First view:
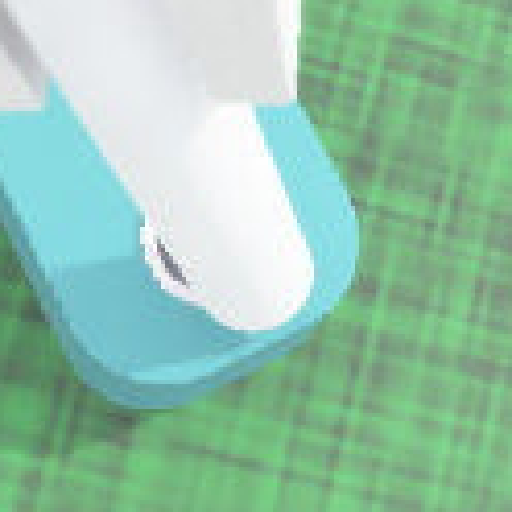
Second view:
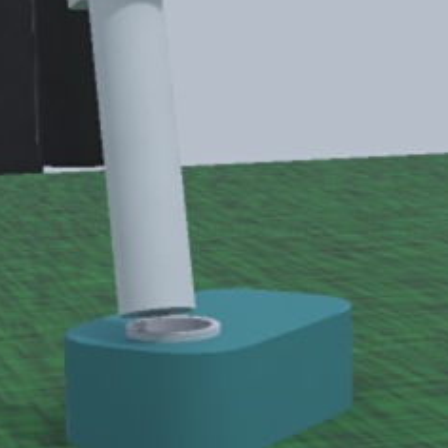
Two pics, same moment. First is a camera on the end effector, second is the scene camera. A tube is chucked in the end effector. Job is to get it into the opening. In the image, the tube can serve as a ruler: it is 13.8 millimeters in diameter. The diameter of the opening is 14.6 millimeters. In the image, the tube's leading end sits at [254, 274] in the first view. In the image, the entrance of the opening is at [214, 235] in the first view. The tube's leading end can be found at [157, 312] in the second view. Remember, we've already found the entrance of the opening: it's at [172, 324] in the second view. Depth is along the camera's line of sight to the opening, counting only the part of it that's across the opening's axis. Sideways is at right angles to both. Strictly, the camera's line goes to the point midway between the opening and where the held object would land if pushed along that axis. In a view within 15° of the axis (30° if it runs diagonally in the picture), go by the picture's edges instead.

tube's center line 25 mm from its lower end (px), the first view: [213, 198]
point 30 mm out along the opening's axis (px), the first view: [248, 157]
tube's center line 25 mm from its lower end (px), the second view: [143, 176]
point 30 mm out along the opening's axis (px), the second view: [169, 161]
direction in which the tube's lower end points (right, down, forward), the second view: [0.10, 0.98, -0.14]
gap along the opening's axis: 3.4 mm
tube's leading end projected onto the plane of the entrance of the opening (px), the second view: [157, 331]
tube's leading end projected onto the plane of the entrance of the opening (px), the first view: [250, 281]

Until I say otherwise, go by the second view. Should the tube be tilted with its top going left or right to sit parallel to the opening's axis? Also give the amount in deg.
5 degrees right

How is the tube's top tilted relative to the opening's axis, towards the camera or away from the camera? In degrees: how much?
17 degrees away

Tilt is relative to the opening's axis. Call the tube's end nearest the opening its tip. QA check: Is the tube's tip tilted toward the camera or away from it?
The tip is tilted 17° toward the camera.

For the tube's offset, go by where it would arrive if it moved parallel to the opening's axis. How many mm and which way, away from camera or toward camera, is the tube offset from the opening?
6.5 mm toward the camera.

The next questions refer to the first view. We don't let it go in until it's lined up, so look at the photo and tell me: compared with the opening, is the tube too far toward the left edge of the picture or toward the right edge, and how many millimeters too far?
Toward the right edge, 6.3 mm

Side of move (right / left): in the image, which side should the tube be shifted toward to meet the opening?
Left
